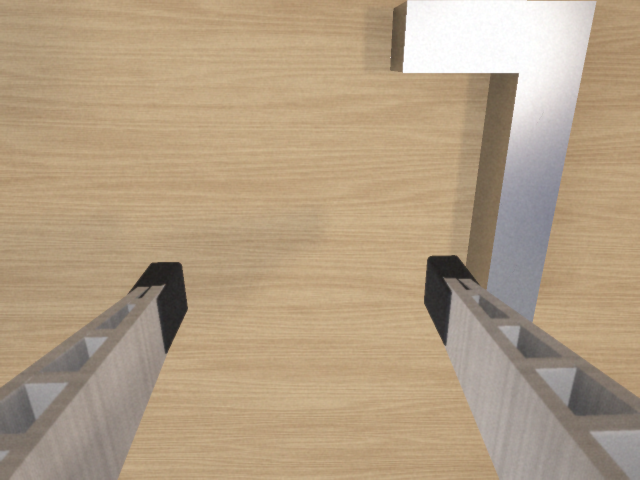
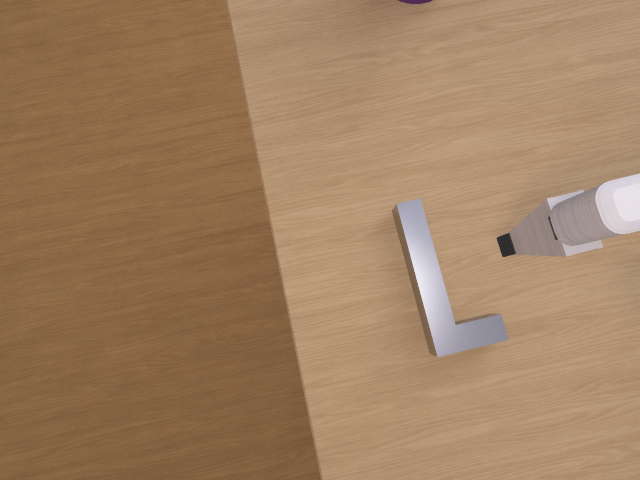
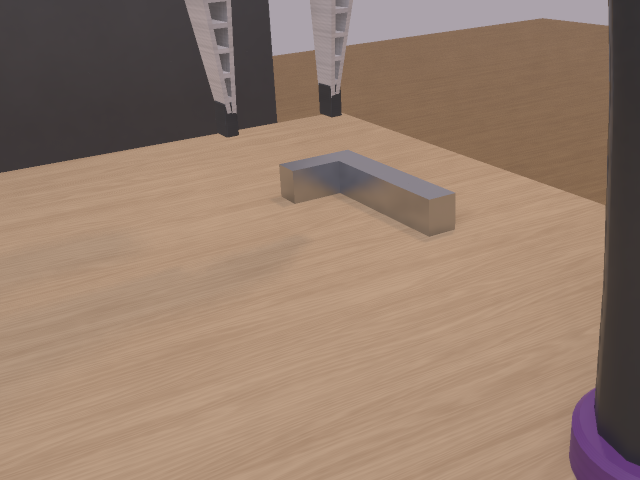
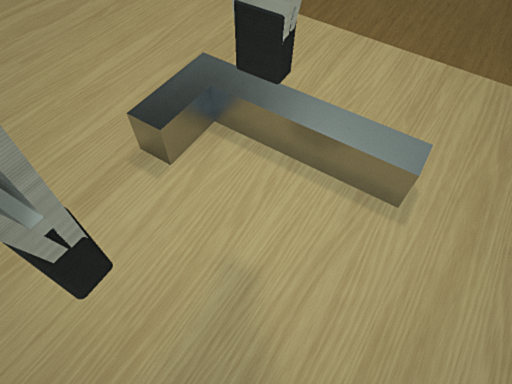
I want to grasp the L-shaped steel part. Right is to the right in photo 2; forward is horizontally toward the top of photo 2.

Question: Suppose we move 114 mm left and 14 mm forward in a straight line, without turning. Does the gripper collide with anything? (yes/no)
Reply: no
